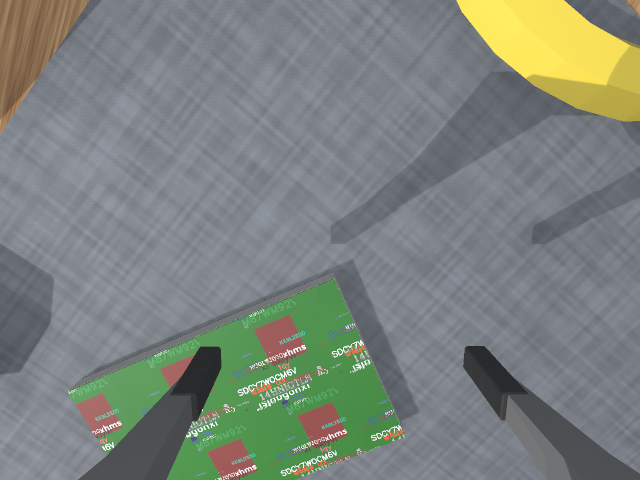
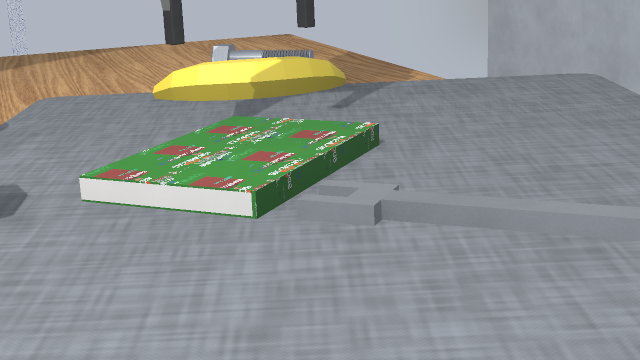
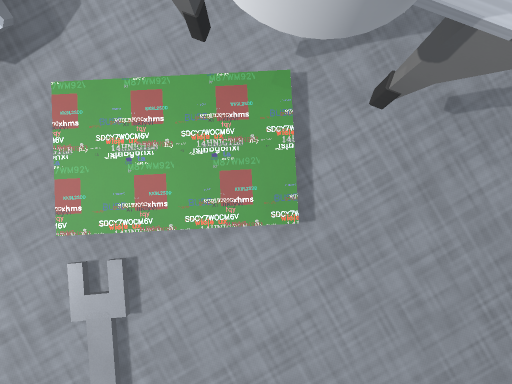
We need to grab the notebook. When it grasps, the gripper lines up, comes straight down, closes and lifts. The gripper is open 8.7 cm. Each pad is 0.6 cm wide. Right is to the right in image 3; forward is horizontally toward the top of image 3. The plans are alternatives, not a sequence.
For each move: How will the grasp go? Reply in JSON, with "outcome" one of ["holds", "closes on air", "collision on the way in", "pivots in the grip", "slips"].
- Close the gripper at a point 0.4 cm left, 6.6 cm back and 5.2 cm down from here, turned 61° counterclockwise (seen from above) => {"outcome": "slips"}
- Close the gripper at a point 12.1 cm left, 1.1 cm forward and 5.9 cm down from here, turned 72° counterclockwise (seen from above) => {"outcome": "slips"}
